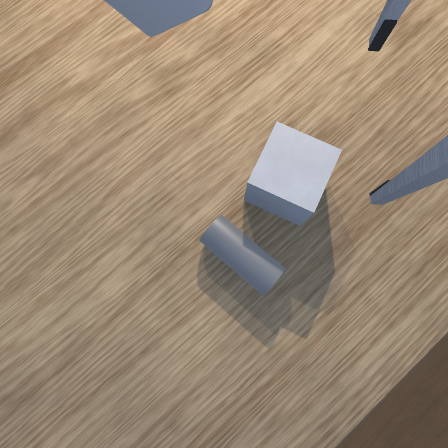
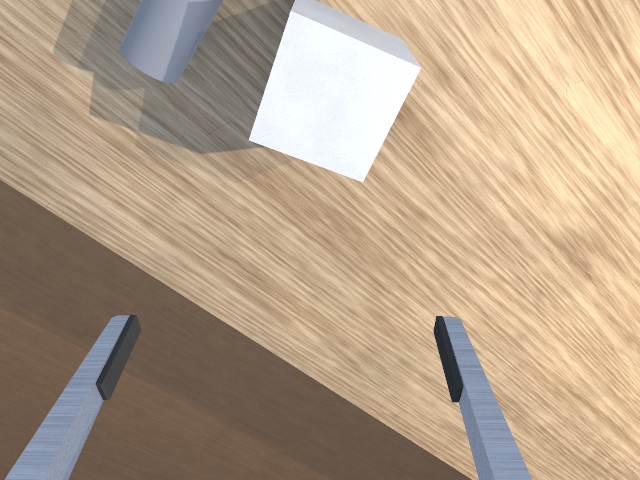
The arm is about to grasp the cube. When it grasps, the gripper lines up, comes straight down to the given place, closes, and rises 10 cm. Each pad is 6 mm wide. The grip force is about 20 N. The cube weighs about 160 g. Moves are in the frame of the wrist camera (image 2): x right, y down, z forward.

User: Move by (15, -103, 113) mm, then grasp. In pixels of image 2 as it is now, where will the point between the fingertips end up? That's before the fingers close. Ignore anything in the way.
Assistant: (332, 78)

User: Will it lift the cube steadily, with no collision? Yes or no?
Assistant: Yes
